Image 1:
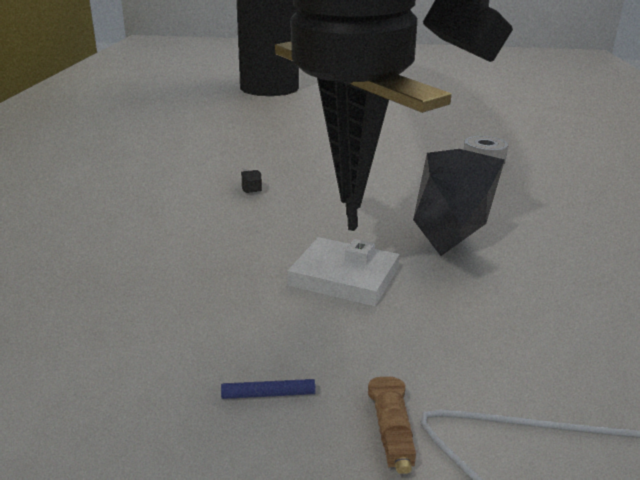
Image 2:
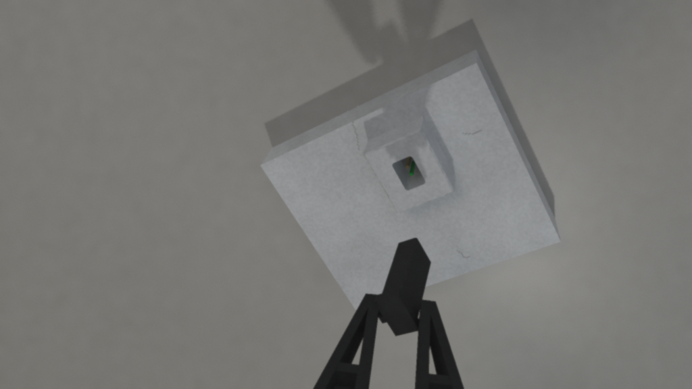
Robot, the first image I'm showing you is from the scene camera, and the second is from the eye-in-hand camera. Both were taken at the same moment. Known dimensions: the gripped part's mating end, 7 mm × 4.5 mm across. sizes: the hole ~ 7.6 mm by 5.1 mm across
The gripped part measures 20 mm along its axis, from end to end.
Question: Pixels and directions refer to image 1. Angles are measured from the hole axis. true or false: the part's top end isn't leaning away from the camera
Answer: false
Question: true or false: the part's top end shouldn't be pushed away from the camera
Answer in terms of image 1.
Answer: true
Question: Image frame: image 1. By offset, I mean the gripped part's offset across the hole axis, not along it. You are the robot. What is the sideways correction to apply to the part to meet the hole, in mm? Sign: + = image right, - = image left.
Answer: +5.0 mm
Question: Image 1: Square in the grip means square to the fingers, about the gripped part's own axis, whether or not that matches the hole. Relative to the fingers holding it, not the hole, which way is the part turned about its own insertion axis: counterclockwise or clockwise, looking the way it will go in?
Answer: Counterclockwise
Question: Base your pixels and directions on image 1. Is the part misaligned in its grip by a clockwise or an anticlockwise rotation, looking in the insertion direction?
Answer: Anticlockwise
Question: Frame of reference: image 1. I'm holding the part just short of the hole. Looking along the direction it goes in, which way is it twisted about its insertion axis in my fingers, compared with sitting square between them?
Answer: Counterclockwise
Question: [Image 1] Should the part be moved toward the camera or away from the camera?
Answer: away from the camera
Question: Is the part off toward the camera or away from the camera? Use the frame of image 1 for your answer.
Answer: toward the camera
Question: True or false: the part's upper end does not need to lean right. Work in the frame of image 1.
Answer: false
